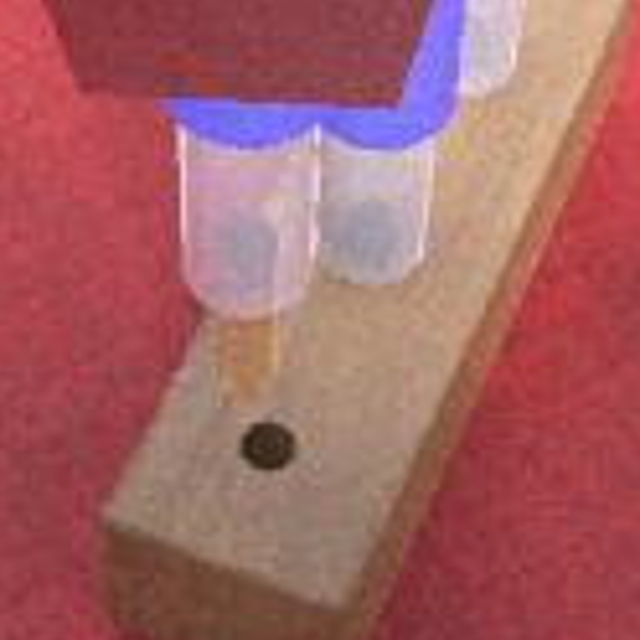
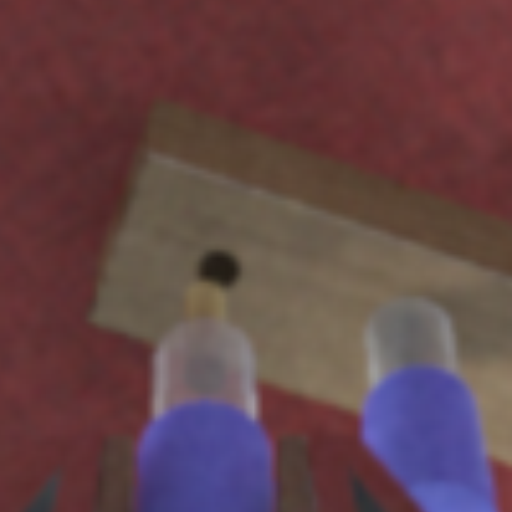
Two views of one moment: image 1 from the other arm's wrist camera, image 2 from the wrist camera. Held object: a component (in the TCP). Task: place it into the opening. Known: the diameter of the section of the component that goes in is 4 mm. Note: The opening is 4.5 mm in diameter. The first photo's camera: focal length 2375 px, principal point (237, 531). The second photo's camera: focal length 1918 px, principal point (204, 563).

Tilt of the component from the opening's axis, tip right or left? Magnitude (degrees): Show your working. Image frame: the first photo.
Tip at (247, 379)
20 mm back along its center line: (248, 203)
If it were straight, that would be at (247, 210)
The difference has a component of 0.9 px right
At about 15.28 px/mm, that's 0.9 / 15.28 = 0.1 mm
Its tail end leans asin(0.1 / 20) = 0° that way
=> 0°

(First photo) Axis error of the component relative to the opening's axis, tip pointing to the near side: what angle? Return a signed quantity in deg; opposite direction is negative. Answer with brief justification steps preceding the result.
Tip at (247, 379)
20 mm back along its center line: (248, 203)
If it were straight, that would be at (247, 210)
The difference has a component of 7.8 px to the far side
At about 12.23 px/mm, that's 7.8 / 12.23 = 0.6 mm
Its tail end leans asin(0.6 / 20) = 2° that way, so its tip points to the near side
=> 2

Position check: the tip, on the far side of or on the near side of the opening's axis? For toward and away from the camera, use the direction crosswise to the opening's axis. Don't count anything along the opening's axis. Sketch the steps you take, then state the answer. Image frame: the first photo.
The first photo: tip at (247, 379), opening at (268, 446)
The second photo: tip at (204, 299), opening at (218, 270)
Let g be the gap along the axis, d the offset away from the first photo's camera, and s the offset to the right in the first photo
s ≈ -1.6 mm
In the first photo it looks 4.8 mm out along the axis: 0.53 g + 0.85 d + 0.01 s = 4.8
In the second photo it looks -1.1 mm across the axis (right is positive): 0.99 d + 0.11 s = -1.1
Solving: g = 10.6 mm, d = -0.9 mm
=> near side
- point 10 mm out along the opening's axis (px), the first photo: (269, 374)
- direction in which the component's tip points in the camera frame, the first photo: [0.00, 0.52, 0.85]
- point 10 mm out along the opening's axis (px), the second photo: (215, 311)
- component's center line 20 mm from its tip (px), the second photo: (204, 394)
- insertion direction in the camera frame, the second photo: [0.03, -0.53, 0.84]
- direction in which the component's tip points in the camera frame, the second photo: [0.00, -0.54, 0.84]
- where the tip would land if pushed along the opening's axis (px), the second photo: (208, 256)
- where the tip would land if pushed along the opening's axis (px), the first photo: (247, 456)

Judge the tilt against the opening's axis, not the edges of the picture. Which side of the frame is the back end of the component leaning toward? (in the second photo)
Right

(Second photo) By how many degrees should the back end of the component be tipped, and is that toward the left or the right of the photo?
2°, toward the left.
